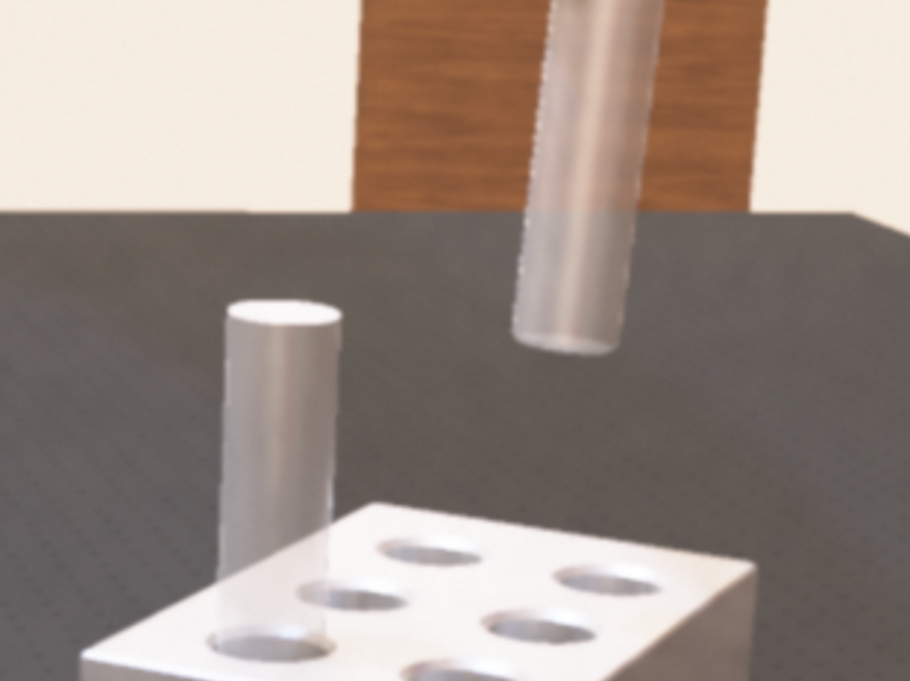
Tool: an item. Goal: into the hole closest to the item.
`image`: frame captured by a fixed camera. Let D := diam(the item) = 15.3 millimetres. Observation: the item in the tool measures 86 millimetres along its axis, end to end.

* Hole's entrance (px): [543, 626]
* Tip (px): [564, 343]
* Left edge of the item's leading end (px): [517, 337]
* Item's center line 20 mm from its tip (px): [582, 204]
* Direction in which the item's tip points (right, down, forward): [-0.11, 0.95, 0.29]
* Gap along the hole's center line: 41.6 mm
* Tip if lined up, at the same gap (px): [562, 347]
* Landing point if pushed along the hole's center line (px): [545, 620]

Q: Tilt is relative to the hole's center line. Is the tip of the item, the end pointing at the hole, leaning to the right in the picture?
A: No

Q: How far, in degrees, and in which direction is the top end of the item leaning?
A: 3° to the right

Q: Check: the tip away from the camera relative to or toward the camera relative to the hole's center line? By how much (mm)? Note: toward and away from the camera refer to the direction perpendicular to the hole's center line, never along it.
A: 3.1 mm away

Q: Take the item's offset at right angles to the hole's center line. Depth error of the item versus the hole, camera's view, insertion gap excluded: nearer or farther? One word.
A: farther
